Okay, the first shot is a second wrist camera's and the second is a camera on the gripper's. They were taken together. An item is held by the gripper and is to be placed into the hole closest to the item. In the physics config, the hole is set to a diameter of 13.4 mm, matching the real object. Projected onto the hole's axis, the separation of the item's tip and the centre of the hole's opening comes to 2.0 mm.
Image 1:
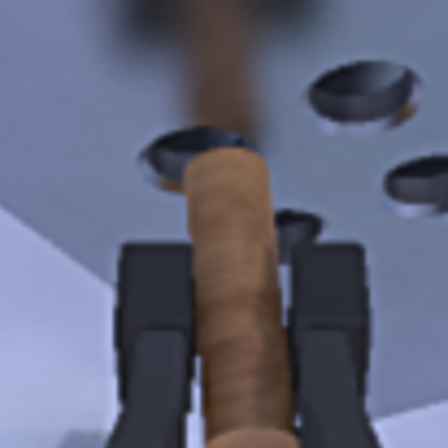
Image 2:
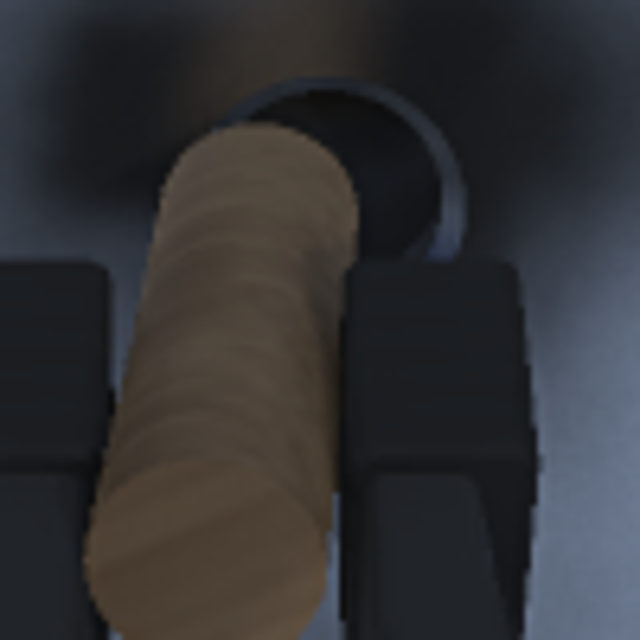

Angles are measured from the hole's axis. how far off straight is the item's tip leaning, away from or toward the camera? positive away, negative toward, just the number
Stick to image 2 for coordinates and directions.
-3°
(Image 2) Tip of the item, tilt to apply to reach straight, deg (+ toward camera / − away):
-3°
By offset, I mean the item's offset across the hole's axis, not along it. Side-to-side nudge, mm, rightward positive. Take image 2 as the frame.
3.7 mm
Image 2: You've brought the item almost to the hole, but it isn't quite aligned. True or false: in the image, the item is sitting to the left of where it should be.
True
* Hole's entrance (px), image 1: (197, 162)
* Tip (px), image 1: (226, 173)
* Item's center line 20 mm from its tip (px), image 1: (238, 302)
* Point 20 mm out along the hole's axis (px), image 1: (206, 294)
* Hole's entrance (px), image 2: (326, 207)
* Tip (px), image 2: (259, 215)
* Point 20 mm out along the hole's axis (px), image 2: (310, 343)
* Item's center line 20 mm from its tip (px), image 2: (235, 371)
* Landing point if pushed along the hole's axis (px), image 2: (261, 202)
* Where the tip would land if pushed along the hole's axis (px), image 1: (225, 161)
